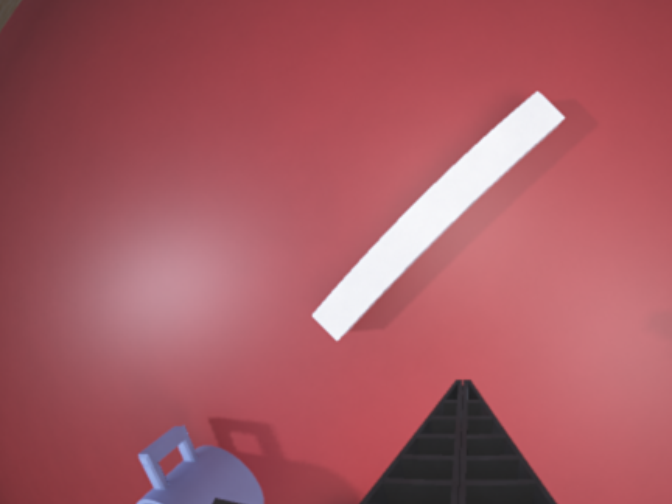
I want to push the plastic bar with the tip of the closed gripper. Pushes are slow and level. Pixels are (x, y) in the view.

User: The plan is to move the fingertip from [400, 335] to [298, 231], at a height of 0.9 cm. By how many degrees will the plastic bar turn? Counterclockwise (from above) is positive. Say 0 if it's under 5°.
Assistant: -34
